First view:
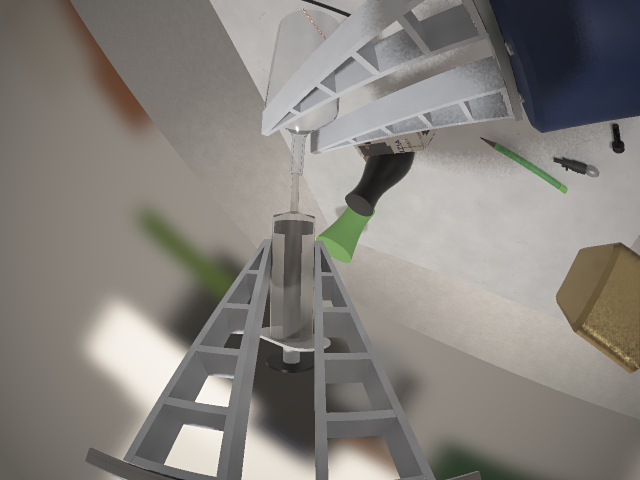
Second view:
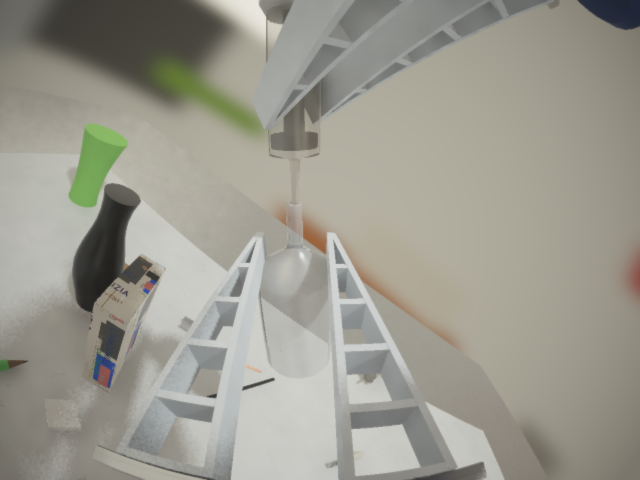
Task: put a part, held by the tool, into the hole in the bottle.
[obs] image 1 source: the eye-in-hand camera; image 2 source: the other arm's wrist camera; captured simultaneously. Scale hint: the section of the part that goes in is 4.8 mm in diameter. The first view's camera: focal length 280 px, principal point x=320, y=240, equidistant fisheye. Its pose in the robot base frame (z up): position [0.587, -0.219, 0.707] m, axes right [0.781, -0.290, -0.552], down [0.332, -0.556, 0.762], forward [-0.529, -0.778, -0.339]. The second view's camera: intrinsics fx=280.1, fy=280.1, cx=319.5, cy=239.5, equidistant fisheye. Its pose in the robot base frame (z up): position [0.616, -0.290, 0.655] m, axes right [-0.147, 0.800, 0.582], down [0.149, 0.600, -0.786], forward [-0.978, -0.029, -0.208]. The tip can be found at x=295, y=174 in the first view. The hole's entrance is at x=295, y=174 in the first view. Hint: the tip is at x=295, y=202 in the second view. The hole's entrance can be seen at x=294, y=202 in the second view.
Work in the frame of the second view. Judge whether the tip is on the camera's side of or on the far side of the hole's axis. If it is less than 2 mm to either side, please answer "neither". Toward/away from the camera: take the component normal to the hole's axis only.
neither
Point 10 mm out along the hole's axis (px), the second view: x=293, y=183
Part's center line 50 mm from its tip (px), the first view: x=292, y=263
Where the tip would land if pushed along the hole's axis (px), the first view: x=295, y=173
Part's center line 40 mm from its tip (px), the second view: x=294, y=120
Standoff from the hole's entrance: 0.5 mm
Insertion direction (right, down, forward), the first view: [0.06, -1.00, 0.05]
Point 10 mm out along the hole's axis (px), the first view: x=294, y=191
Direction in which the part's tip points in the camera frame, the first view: [0.02, -1.00, 0.05]
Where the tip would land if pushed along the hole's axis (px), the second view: x=295, y=203
